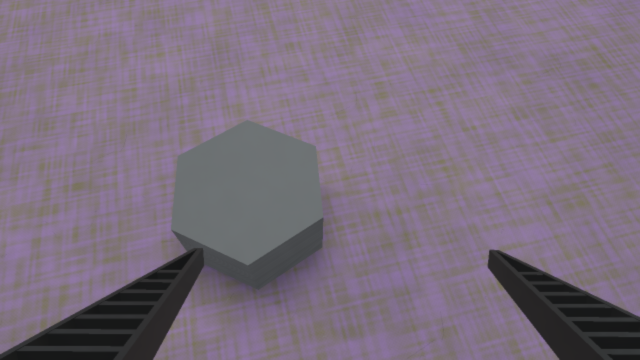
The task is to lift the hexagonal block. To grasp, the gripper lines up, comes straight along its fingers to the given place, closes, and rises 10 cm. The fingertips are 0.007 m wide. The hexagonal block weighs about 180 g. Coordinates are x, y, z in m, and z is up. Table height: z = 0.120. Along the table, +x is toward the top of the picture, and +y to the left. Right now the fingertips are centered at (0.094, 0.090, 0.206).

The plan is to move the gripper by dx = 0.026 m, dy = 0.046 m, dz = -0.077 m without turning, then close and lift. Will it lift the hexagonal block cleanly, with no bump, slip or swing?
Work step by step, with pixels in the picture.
Open fingertips: (158, 261) and (345, 262)
Their height above the table: 0.009 m
Way in: clear.
The fingers overlap it by 0.021 m from their tips.
They meet a corner or a slope.
That's too steep for friction to hold.
Answer: No.

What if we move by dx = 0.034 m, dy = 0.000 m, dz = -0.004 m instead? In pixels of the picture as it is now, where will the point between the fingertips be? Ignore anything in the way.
(342, 180)

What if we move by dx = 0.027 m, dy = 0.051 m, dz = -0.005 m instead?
(215, 198)
